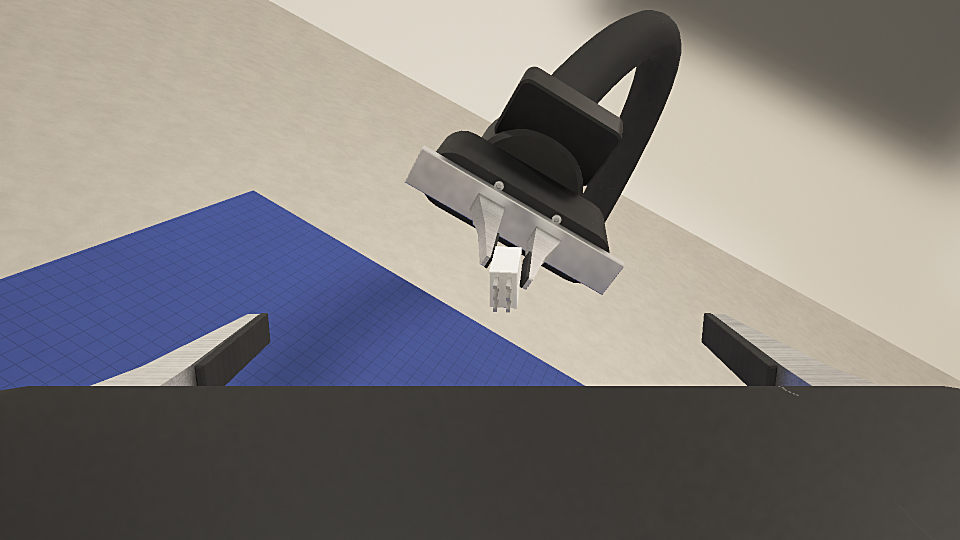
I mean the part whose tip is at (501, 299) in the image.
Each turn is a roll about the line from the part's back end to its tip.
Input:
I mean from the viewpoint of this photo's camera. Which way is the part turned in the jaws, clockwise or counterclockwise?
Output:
counterclockwise
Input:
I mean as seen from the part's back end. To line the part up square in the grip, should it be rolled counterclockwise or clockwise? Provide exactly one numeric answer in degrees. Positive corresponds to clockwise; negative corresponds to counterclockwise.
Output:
-29.8
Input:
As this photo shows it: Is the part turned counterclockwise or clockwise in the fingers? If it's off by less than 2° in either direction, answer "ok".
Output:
counterclockwise
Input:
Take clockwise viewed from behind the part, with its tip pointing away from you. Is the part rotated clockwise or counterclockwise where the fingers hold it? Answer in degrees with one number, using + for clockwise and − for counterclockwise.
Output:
29.8
